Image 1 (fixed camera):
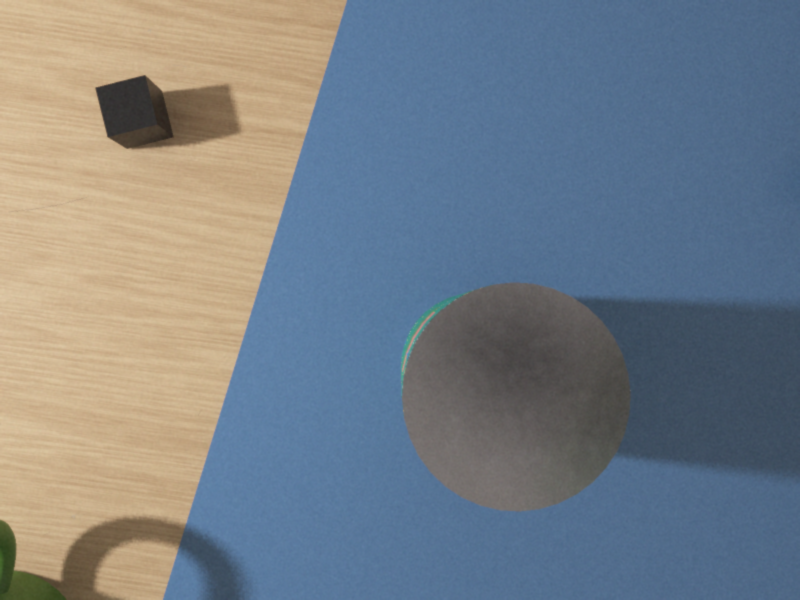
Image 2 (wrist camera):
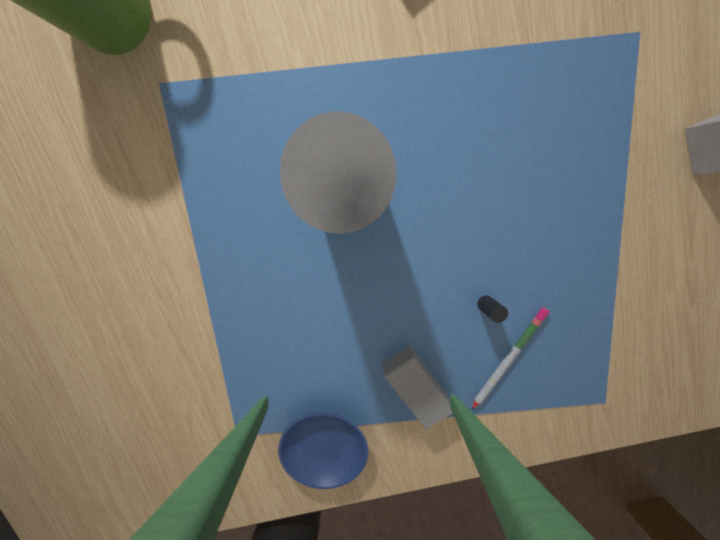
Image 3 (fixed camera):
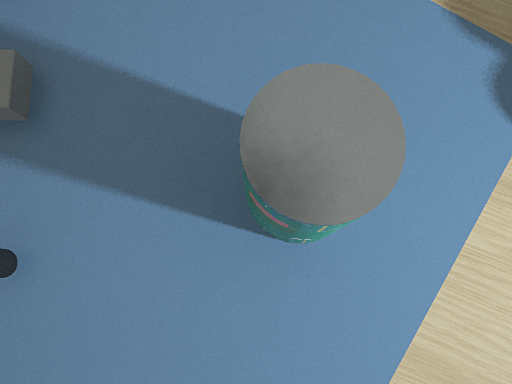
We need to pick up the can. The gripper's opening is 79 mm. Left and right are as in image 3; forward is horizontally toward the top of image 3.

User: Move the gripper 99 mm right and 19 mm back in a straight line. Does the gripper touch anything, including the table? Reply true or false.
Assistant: false
